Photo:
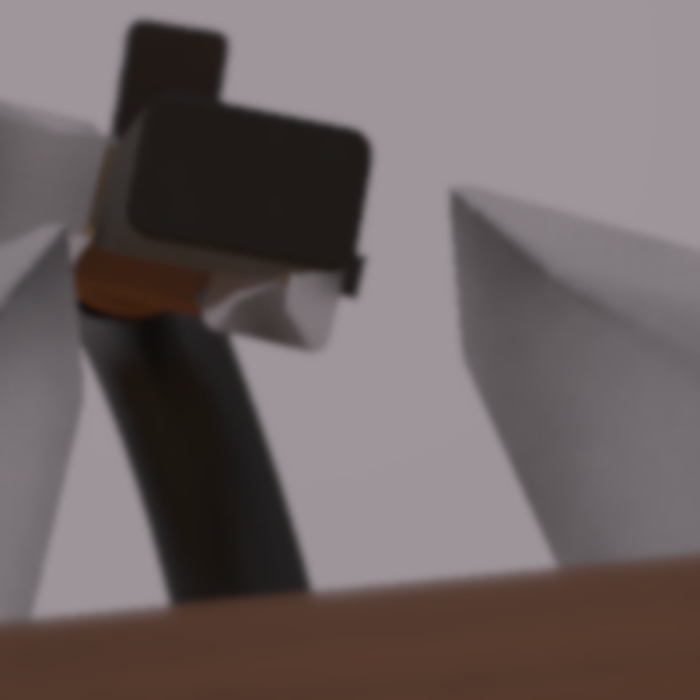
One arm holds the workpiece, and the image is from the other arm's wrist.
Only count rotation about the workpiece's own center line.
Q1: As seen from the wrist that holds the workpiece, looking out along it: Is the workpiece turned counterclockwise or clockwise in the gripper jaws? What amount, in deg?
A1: Clockwise, 3°
